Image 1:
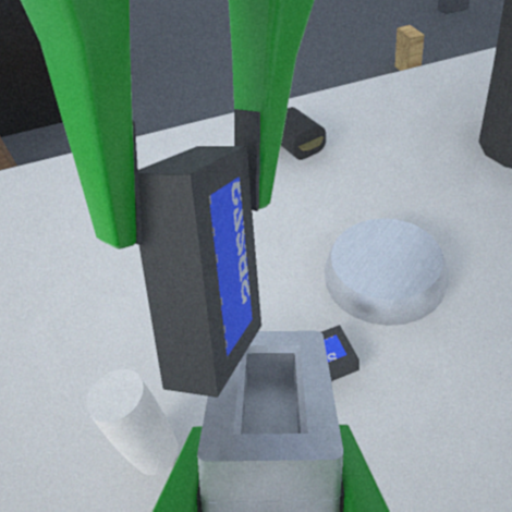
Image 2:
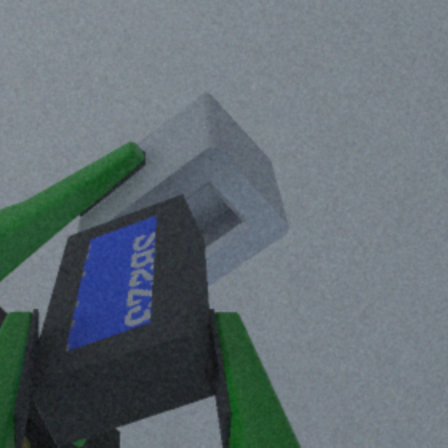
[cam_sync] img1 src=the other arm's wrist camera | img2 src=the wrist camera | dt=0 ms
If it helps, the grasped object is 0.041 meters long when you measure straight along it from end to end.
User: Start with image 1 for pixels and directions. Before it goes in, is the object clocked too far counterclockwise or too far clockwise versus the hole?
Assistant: clockwise
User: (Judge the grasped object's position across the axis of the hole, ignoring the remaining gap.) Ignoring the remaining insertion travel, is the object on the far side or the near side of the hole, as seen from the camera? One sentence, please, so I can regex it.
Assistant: It is on the near side.
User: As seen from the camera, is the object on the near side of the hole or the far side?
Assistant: near
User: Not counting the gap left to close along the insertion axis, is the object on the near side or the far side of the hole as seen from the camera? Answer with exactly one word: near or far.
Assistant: near
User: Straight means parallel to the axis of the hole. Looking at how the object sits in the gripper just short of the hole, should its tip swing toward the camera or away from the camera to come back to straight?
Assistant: Its tip should swing 3° away from the camera.
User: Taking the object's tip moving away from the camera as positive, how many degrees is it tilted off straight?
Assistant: -3°
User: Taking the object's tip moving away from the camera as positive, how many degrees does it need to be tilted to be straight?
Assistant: 3°
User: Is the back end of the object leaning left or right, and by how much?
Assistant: Left, 4°
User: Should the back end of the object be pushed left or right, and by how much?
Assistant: Right, 4°
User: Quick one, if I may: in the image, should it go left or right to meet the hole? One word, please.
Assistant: right
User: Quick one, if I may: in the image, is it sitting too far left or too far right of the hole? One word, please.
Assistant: left
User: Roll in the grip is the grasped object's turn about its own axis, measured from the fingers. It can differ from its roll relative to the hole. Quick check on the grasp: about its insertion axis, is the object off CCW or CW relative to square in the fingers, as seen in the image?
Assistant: CCW
